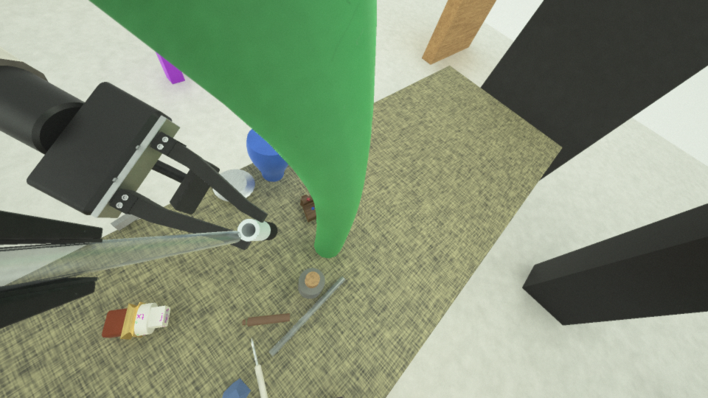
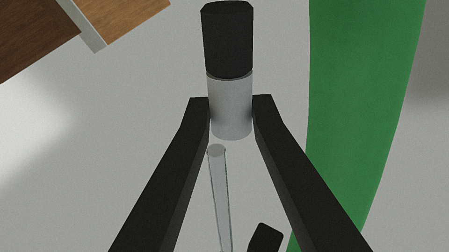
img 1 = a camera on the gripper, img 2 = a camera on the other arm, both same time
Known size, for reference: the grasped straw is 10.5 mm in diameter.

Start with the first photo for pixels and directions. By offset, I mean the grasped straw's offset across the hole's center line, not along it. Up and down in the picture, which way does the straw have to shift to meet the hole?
Up

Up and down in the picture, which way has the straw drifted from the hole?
Down

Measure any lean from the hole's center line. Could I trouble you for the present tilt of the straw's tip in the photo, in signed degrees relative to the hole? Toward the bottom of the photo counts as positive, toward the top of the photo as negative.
-2°

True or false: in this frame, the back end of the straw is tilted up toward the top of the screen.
False

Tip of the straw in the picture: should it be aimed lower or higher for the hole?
lower

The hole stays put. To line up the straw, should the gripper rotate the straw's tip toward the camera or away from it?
Rotate the tip 6° toward the camera.

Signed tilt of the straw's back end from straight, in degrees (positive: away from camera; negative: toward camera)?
-6°

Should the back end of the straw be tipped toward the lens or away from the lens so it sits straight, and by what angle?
Away from the lens, 6°

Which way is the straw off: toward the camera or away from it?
Away from the camera, 7 mm.
